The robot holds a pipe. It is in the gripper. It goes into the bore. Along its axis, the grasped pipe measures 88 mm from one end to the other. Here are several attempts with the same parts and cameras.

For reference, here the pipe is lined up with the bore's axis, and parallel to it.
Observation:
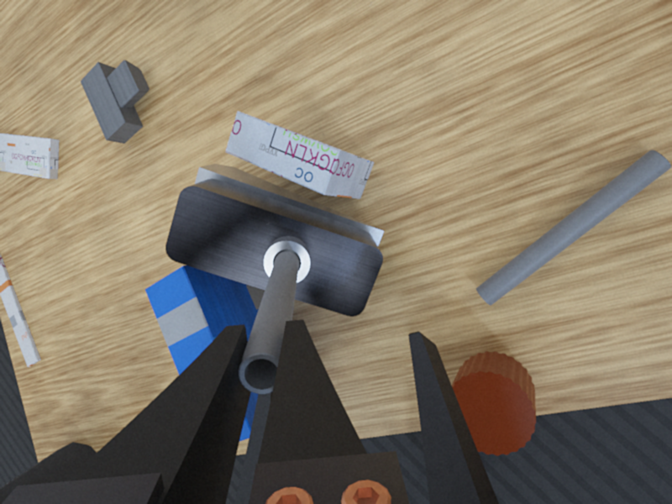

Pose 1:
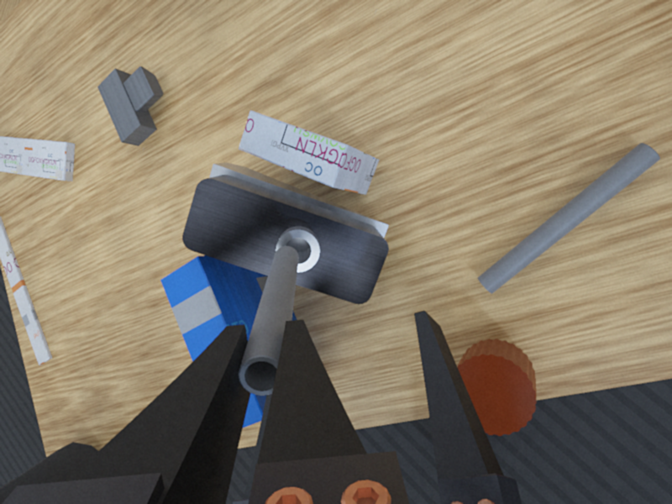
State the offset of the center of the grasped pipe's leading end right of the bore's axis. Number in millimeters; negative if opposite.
-4.2
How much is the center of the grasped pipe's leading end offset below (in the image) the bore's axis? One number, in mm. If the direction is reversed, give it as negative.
+0.4
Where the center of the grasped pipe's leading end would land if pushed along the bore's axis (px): (288, 252)
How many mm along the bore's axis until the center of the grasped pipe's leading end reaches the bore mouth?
Hard to tell from nearly end-on: probably 3 to 24 mm. A side view would help.

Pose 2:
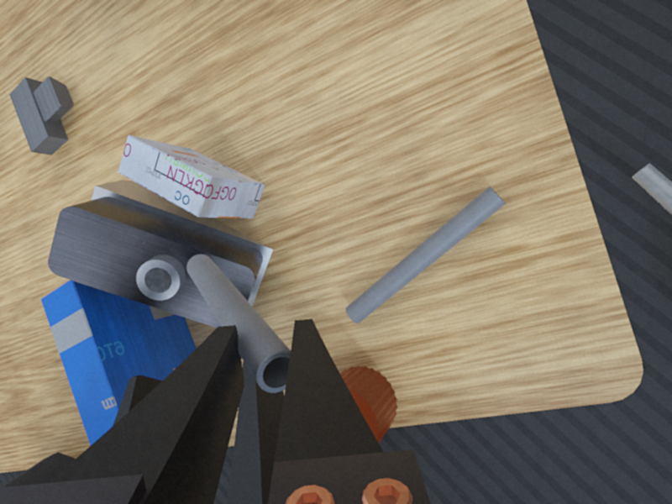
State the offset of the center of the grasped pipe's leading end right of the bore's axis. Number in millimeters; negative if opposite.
+25.2
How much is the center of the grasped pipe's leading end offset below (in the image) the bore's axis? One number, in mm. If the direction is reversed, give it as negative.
-12.5
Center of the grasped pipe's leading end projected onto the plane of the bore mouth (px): (212, 253)
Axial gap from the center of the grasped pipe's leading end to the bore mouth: 21.5 mm

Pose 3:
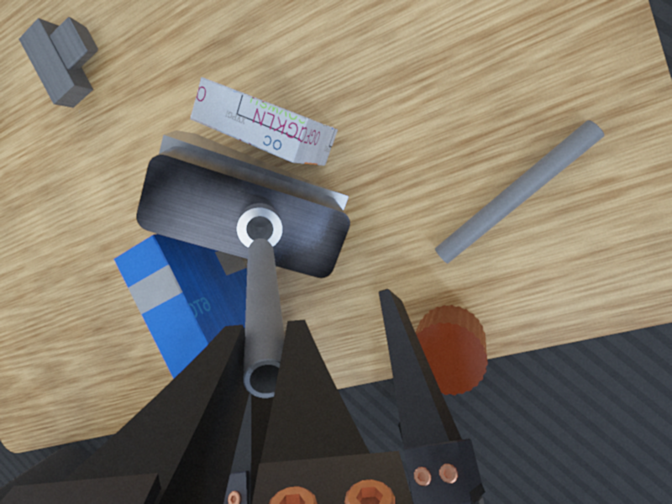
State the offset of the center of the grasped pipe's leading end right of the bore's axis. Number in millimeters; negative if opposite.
+0.4
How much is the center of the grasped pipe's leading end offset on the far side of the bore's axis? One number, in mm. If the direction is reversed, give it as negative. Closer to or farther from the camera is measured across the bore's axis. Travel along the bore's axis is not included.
+5.2
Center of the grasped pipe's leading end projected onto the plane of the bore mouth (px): (260, 240)
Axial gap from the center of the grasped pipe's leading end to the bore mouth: 13.1 mm

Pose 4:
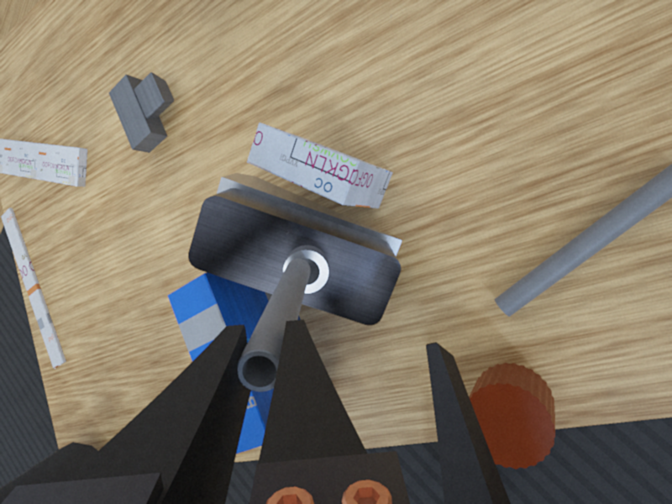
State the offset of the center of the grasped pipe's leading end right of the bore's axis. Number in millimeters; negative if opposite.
-3.3
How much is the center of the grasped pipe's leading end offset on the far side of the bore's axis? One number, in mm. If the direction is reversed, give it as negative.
-0.5
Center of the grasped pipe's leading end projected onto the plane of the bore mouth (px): (298, 268)
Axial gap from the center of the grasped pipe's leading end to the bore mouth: 1.8 mm
